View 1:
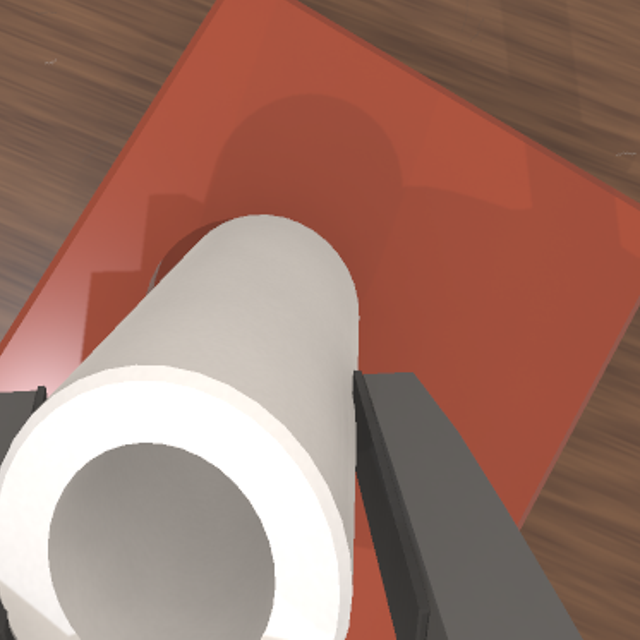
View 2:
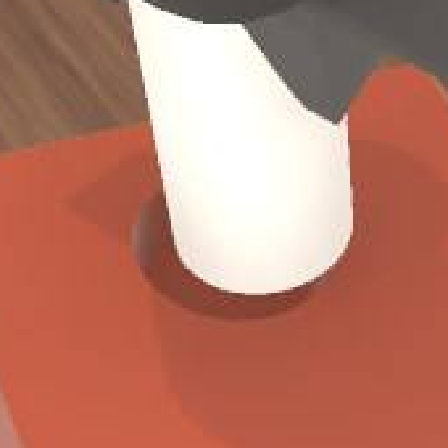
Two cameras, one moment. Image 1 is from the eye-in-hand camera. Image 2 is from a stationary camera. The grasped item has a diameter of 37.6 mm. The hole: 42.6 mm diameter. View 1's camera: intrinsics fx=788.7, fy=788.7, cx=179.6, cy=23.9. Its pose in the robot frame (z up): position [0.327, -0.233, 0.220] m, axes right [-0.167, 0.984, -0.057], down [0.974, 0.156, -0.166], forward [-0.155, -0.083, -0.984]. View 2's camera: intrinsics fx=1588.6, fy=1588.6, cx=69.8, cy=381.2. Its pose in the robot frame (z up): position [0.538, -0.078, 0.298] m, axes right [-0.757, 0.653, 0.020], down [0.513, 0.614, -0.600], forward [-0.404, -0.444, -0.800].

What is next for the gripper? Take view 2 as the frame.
Swing the grasped item's tail end 12° right, pivoting on its tip. Move the grasped item 5.8 mm left. Then guide it straight in.
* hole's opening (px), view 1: [243, 321]
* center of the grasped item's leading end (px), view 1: [265, 307]
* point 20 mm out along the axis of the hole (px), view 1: [245, 343]
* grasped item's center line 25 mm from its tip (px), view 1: [247, 349]
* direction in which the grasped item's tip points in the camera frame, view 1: [0.23, 0.06, 0.97]
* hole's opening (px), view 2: [232, 242]
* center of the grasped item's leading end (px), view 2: [262, 226]
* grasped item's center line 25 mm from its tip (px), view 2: [251, 139]
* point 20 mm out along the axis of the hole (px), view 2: [242, 177]
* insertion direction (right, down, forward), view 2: [-0.02, 0.60, 0.80]
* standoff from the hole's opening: 5.2 mm
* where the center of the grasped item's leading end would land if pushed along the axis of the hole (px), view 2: [259, 242]
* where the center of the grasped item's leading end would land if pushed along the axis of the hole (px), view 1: [264, 302]

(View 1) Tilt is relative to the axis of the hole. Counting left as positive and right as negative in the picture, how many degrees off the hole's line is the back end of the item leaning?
10°

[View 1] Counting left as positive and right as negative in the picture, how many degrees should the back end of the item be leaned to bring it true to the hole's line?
-10°
